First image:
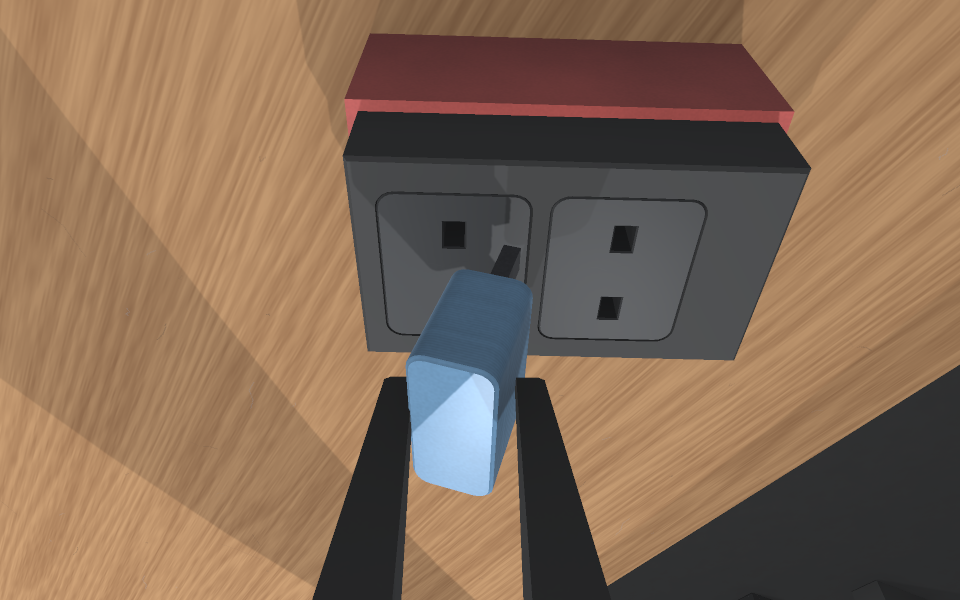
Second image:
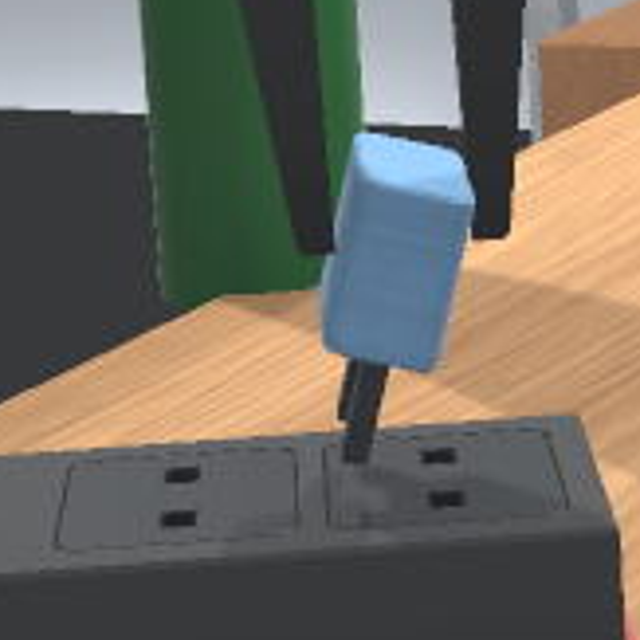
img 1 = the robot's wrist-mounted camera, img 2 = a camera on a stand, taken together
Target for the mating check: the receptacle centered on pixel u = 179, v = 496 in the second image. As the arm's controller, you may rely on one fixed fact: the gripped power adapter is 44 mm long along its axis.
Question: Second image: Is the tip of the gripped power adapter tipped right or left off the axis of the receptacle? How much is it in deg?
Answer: Left, 16°
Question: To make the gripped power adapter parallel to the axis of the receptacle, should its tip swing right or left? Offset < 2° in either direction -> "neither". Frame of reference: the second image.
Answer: Right
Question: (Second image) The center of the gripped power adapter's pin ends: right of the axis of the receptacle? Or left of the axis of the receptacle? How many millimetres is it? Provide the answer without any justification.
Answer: Right, 26.7 mm
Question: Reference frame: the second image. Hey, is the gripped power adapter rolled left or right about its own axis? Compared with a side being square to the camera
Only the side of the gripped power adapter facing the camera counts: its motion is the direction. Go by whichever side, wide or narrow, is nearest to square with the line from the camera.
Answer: Right
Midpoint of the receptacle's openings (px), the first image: [616, 275]
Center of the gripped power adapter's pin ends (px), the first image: [509, 292]
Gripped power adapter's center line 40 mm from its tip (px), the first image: [457, 419]
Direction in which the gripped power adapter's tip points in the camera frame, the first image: [0.29, -0.63, 0.72]
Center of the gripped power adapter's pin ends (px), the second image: [350, 438]
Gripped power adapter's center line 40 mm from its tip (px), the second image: [408, 188]
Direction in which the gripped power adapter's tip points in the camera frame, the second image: [-0.23, 0.96, 0.17]
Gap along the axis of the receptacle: 7.2 mm
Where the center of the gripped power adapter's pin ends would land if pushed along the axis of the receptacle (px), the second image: [353, 483]
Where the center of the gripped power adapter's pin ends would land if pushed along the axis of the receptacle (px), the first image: [509, 273]
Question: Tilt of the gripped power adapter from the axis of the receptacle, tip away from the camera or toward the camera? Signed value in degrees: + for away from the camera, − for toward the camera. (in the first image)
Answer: 3
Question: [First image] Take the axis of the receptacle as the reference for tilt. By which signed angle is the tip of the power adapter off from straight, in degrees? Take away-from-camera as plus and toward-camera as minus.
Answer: +3°
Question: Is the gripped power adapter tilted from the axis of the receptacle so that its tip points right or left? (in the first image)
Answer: Right
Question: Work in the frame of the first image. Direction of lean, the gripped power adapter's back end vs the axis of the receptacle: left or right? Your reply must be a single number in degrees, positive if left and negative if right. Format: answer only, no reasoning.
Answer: 16
